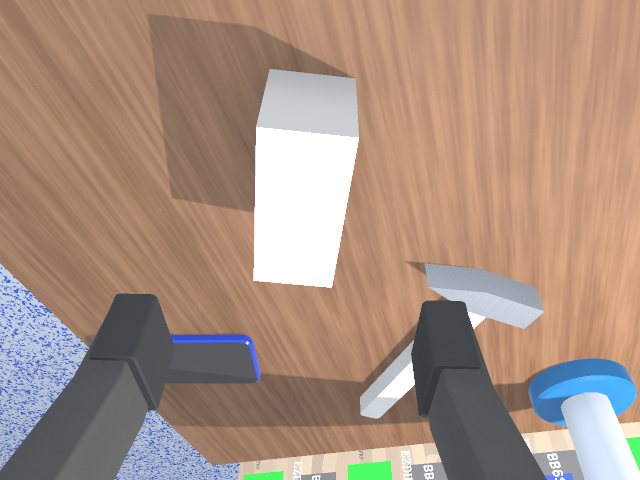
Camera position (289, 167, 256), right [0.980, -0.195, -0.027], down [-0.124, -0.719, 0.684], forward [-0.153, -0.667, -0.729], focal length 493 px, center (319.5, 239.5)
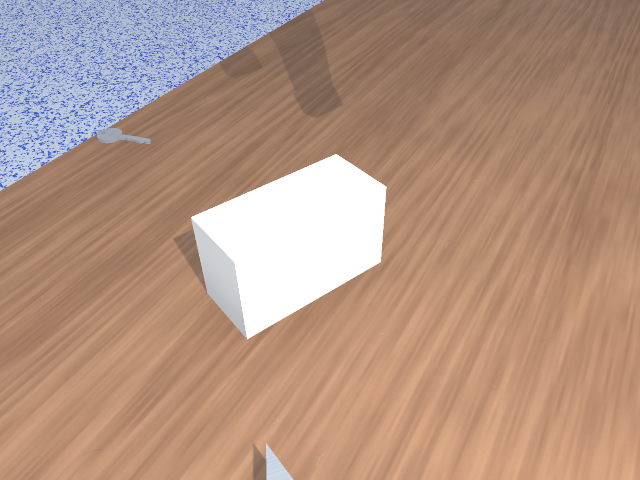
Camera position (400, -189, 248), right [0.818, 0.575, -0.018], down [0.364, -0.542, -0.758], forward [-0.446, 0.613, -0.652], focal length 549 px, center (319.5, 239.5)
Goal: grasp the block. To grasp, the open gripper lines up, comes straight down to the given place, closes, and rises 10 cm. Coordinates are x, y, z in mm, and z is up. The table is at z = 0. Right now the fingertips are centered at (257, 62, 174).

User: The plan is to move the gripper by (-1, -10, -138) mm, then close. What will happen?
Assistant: It's held firmly, and lifts cleanly.

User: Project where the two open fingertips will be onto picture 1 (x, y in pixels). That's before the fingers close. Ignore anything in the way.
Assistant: (245, 109) and (383, 111)

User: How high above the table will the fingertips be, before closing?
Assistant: 35 mm
